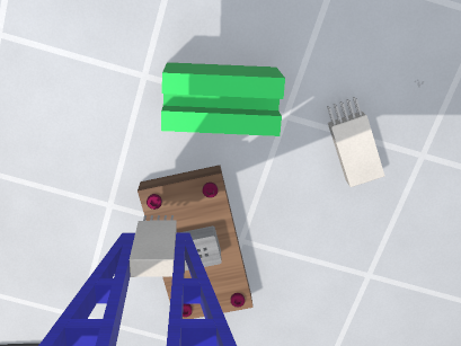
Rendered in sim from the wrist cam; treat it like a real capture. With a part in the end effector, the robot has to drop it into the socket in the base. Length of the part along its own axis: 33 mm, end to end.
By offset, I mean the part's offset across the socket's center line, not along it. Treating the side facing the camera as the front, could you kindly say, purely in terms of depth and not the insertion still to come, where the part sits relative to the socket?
In front of it
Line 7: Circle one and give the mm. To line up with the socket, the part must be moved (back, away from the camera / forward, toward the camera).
Back, away from the camera, 14 mm
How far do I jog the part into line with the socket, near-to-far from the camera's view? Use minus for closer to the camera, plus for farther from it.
+14 mm
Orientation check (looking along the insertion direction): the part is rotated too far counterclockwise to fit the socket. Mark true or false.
False
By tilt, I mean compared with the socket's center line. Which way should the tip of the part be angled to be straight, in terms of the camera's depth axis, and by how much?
Toward the camera, 2°
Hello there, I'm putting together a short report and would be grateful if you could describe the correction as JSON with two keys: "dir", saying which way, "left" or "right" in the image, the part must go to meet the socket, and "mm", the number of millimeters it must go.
{"dir": "right", "mm": 14}
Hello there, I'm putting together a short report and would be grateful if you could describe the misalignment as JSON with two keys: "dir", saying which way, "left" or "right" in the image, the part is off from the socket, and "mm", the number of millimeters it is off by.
{"dir": "left", "mm": 14}
